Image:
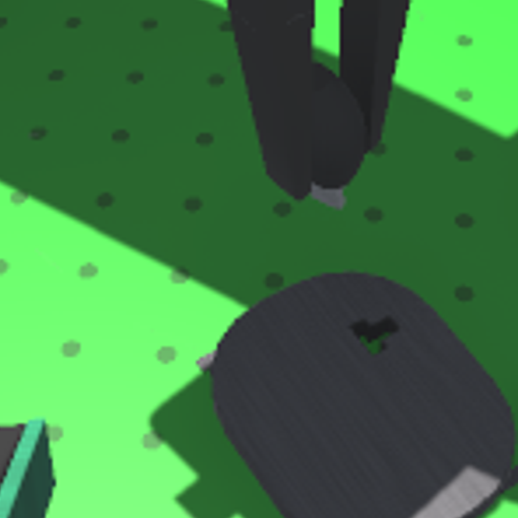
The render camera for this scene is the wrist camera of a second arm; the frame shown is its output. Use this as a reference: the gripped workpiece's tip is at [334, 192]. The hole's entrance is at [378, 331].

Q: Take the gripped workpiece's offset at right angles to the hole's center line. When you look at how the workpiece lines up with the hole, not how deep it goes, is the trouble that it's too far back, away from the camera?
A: Yes

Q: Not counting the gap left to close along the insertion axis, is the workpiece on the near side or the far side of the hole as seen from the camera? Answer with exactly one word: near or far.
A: far

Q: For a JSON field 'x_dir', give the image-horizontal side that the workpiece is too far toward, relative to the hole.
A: left

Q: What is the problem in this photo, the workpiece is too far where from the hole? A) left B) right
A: A

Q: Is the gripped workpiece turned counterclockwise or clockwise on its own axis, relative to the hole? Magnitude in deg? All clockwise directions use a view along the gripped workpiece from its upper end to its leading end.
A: Can't tell exactly from this view: somewhere between 12° counterclockwise and 41° counterclockwise. A closer look or another angle would help.

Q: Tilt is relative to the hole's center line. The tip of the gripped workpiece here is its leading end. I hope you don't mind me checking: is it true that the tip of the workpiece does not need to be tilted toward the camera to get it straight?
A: No

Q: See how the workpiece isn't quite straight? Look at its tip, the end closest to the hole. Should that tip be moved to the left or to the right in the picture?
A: Left

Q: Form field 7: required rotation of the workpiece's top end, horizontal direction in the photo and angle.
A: Right, 8°
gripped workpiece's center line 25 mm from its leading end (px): [316, 114]
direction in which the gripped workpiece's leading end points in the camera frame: [0.11, 0.39, 0.91]
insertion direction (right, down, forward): [-0.04, 0.50, 0.86]
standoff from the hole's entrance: 10.6 mm
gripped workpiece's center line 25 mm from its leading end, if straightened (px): [337, 101]
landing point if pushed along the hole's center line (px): [333, 226]
